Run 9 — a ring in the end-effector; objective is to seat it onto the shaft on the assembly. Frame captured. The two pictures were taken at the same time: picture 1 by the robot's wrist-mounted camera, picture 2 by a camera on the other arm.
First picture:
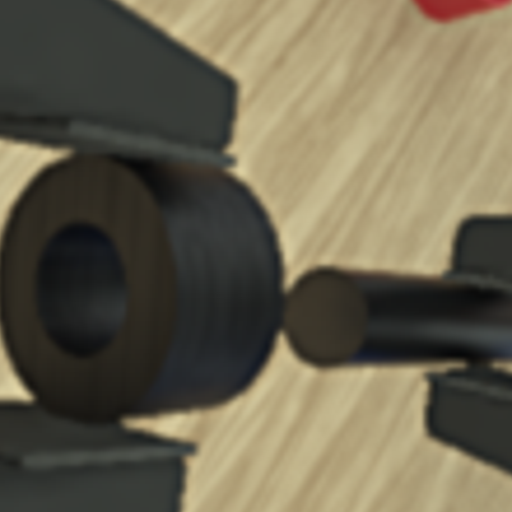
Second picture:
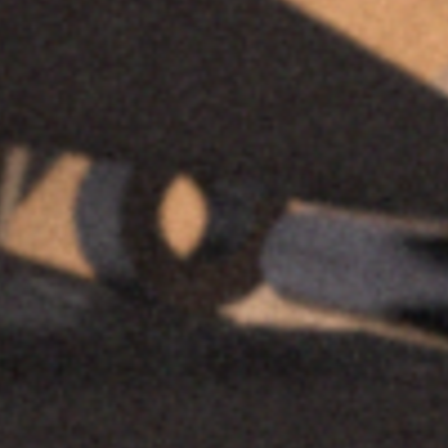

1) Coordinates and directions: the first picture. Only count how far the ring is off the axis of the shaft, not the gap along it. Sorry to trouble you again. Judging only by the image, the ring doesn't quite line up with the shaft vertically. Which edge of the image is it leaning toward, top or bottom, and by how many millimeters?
Top, 2.2 mm
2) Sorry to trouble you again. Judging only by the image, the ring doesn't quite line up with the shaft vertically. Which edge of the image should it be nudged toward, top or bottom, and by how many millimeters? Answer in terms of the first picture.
Bottom, 2.2 mm
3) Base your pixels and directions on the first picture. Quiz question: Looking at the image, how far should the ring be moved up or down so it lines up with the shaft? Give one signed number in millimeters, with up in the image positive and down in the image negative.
-2.2 mm
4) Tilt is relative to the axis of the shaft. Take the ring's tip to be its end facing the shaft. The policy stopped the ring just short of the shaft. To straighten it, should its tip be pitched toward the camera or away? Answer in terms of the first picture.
Its tip should be pitched away from the camera.
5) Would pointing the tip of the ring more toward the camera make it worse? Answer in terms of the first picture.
Yes
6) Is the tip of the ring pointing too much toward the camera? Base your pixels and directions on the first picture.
Yes
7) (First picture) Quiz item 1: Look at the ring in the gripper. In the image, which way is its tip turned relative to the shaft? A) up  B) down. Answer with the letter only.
A
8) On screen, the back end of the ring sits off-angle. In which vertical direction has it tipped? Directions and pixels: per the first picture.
Down
